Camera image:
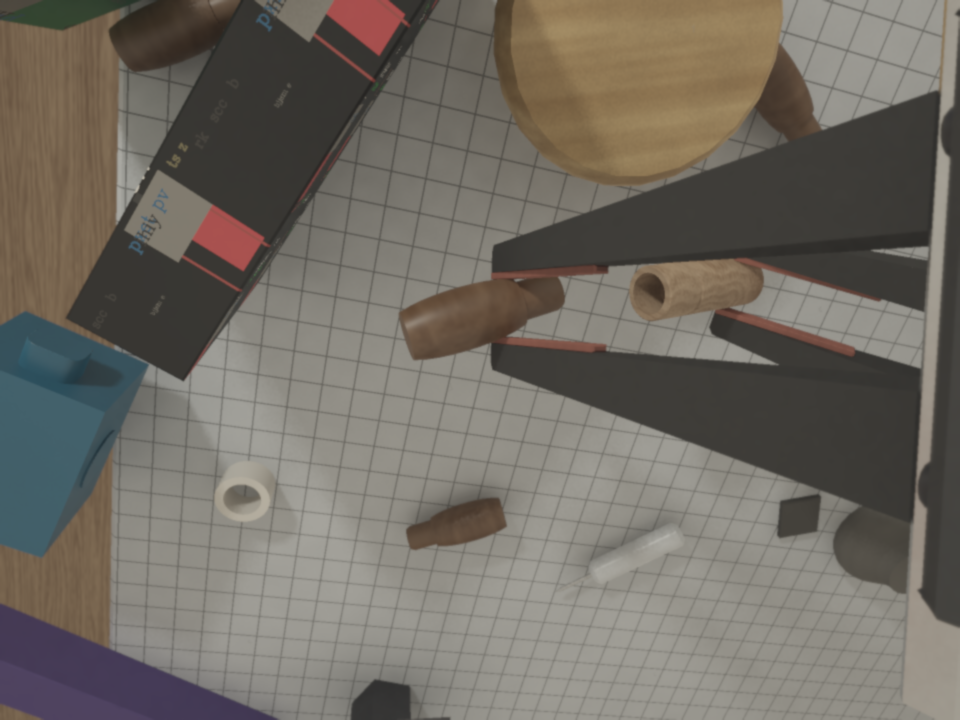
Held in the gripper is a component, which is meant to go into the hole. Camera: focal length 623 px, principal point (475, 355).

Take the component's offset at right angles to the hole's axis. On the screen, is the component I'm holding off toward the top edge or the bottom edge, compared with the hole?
top
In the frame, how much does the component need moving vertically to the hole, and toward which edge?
4 mm, toward the bottom edge
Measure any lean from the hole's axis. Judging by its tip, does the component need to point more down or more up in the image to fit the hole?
down
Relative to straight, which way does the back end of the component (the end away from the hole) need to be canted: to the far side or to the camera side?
Camera side
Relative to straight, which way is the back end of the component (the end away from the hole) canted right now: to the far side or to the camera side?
Far side
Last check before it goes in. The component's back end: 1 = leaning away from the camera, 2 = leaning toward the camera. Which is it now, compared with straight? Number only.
1
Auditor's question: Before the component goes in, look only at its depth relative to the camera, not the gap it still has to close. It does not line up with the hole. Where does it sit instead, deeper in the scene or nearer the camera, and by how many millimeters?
Deeper in the scene, 3 mm
